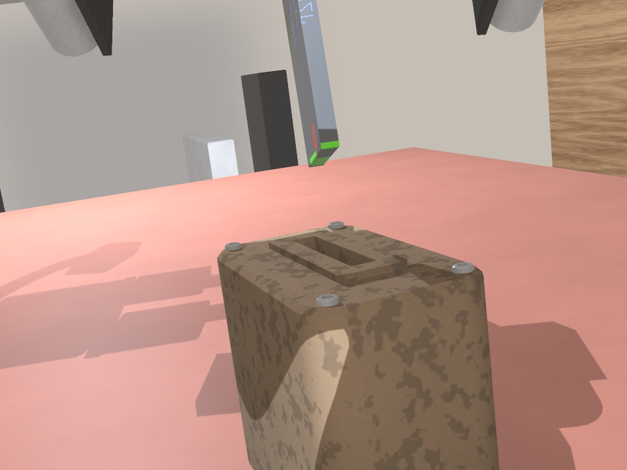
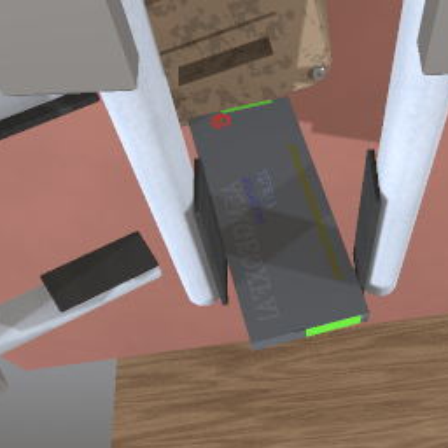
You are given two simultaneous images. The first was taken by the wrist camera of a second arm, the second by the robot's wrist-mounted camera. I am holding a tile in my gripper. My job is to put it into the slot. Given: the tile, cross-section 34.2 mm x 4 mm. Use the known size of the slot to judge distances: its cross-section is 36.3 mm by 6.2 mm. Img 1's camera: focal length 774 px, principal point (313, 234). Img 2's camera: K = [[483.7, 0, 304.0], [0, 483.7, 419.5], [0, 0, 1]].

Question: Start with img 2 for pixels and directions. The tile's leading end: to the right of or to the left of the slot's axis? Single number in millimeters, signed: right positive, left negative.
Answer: 5.7
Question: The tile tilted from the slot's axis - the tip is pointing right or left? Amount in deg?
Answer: 13° left
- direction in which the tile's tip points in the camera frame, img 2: [-0.28, -0.91, 0.30]
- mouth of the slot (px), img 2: (221, 62)
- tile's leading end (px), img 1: (322, 158)
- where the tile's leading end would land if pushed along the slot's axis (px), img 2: (237, 65)
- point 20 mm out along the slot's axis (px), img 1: (320, 166)
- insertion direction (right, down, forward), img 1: [0.12, 0.97, 0.21]
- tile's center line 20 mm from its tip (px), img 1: (309, 76)
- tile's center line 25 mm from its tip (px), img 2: (257, 168)
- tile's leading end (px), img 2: (238, 112)
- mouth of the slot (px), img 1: (330, 249)
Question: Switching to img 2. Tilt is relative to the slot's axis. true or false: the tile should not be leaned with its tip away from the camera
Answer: true
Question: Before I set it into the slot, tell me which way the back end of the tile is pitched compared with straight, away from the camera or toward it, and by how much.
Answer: Toward the camera by 2°
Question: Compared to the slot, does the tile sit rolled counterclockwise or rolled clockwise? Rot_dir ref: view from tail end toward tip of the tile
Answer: clockwise
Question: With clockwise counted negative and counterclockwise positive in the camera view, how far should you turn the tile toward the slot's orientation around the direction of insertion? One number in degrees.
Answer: +15°
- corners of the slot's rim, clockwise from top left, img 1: (292, 240), (314, 236), (376, 260), (351, 266)
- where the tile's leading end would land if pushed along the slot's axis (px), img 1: (333, 244)
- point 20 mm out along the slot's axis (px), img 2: (221, 106)
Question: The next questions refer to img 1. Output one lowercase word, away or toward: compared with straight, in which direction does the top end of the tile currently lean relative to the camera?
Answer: away
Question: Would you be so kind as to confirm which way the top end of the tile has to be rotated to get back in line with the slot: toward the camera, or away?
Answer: Toward
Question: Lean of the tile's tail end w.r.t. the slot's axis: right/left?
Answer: left
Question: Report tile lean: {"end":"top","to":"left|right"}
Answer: {"end":"top","to":"left"}
